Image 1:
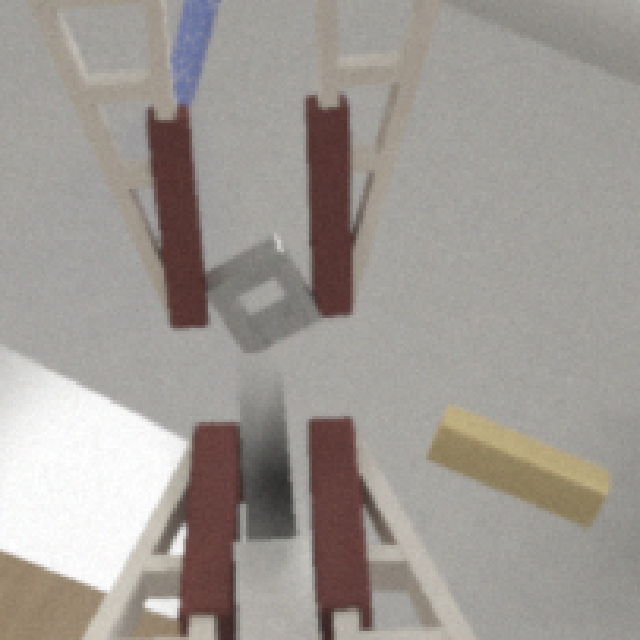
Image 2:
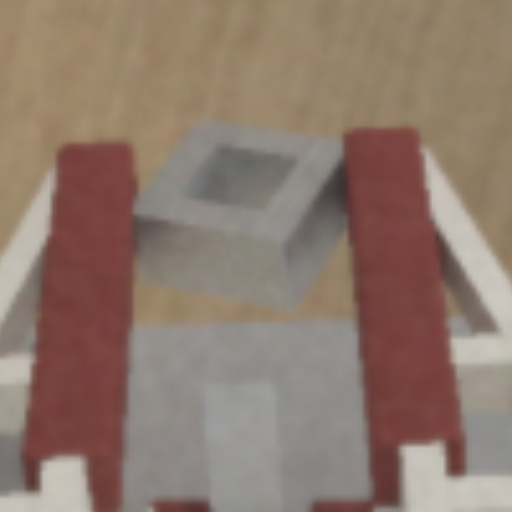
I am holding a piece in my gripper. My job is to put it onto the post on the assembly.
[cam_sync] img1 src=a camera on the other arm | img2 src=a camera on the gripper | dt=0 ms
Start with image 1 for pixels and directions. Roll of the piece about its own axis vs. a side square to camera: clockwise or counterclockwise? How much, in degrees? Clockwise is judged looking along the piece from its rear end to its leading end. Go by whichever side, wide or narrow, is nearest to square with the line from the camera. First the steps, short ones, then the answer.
Across its leading end, its midline runs from (226,327) to (303,286)
Square to the camera, that would run from (222,318) to (307,296)
So it's rolled about 16° clockwise
Answer: 16° clockwise
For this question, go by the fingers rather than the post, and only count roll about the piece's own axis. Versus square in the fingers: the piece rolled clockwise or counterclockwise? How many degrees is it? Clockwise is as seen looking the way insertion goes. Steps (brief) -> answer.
Across its leading end, its midline runs from (226,327) to (303,286)
Square in the fingers, that would run from (221,311) to (308,302)
So it's rolled about 25° clockwise
Answer: 25° clockwise
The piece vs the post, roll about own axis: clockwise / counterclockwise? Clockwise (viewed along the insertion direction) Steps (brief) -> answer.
Across its leading end, its midline runs from (226,327) to (303,286)
Matched to the post, that would run from (221,311) to (308,302)
So it's rolled about 25° clockwise
Answer: clockwise
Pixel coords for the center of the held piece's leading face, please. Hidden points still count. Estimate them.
(264,307)
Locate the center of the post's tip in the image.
(258,370)
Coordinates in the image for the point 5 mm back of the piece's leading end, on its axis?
(261,293)
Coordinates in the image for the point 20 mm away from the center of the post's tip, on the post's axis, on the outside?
(253,304)
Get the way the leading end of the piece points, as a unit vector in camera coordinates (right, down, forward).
[0.13, 0.53, -0.84]
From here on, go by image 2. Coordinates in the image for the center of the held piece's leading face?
(250,247)
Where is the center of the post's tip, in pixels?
(240,407)
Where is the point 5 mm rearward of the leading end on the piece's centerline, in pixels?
(243,201)
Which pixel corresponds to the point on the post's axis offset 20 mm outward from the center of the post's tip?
(229,242)
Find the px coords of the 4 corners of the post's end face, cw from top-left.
(205,384), (274,381), (276,432), (205,434)
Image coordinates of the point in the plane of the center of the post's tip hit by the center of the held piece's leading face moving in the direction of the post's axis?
(259,405)
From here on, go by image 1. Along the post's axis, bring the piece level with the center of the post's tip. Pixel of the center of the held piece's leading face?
(270,370)
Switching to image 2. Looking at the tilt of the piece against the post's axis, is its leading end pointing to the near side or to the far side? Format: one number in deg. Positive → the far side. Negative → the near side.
-3
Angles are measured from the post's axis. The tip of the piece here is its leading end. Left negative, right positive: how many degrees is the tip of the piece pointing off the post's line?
4°
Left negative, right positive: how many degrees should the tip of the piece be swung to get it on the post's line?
-4°
